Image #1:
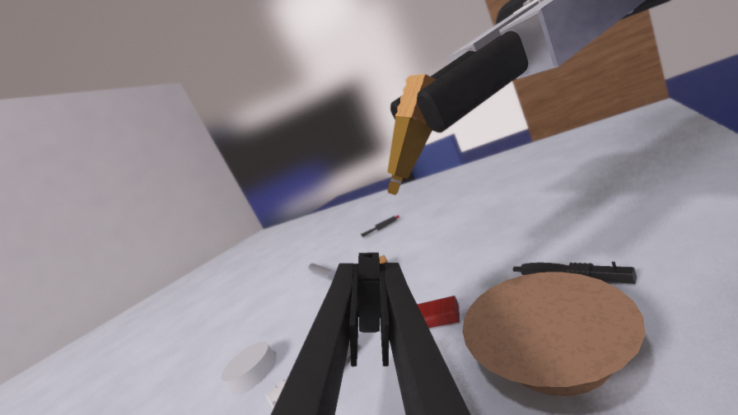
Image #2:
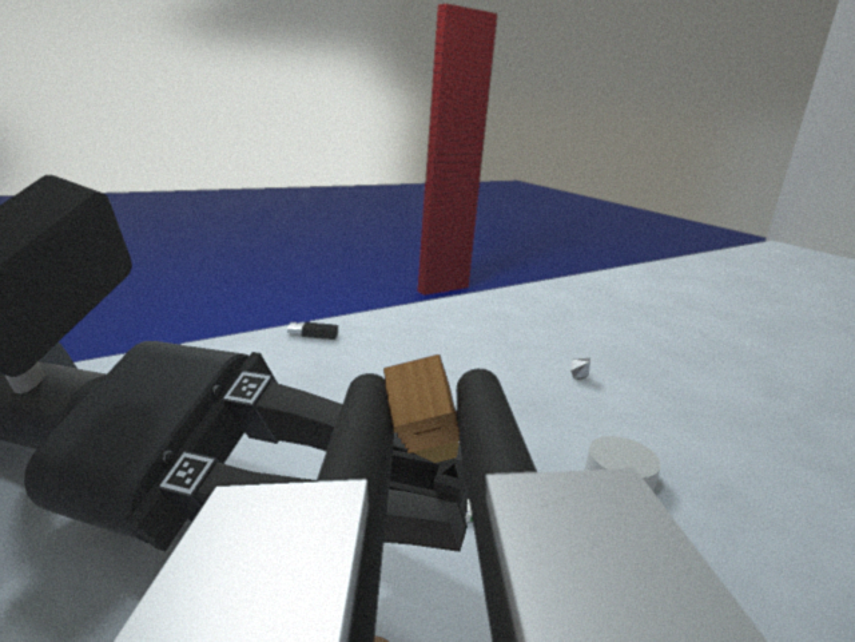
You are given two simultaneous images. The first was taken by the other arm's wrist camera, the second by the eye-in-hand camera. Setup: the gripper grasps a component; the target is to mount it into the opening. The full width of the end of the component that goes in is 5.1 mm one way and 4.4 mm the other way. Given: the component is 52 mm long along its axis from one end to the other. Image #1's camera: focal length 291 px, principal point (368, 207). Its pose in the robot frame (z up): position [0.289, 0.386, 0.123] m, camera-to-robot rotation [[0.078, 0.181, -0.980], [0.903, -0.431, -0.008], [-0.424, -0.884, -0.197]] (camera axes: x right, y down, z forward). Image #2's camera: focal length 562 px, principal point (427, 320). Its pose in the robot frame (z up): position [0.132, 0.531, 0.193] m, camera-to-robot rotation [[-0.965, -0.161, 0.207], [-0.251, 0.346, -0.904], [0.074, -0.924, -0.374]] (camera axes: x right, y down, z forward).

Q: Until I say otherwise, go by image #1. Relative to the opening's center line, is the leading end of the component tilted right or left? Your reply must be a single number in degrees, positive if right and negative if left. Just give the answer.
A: -17
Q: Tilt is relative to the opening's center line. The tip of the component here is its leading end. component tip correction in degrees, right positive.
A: 17
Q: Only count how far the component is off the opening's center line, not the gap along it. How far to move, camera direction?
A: 2.6 mm toward the camera.
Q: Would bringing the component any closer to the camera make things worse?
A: No
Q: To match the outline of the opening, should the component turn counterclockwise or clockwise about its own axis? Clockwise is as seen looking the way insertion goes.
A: Clockwise
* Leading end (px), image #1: (391, 193)
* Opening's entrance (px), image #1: (368, 255)
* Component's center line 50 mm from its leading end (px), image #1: (426, 86)
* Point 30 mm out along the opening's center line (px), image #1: (368, 194)
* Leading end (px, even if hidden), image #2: (446, 454)
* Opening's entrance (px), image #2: (451, 471)
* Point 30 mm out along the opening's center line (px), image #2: (450, 421)
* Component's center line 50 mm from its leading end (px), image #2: (418, 393)
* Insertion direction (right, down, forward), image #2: [0.04, 0.70, 0.72]
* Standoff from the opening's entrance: 29.8 mm
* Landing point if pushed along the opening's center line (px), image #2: (447, 502)
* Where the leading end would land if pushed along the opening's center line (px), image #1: (391, 253)
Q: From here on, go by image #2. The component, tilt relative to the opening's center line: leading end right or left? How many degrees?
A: Right, 6°
